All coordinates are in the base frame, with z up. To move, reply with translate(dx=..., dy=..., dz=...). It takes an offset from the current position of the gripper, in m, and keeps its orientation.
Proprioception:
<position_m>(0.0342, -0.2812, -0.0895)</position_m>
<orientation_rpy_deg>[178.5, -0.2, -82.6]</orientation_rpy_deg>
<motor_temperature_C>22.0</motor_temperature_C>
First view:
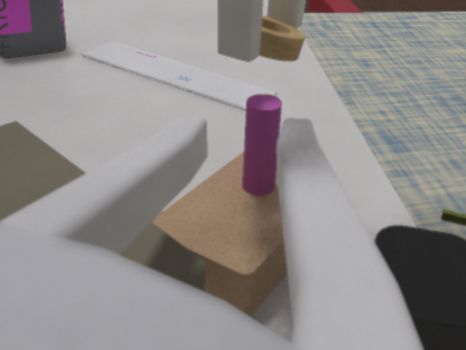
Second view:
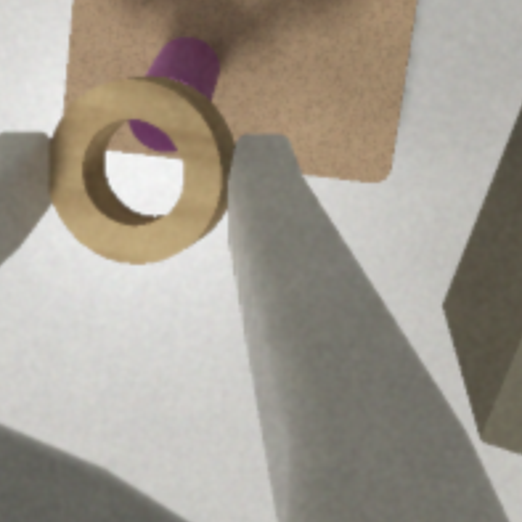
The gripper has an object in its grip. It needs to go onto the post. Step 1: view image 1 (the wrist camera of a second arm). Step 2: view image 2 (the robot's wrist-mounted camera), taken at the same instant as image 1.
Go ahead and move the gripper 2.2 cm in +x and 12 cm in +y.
translate(dx=0.0220, dy=0.1200, dz=0.0000)
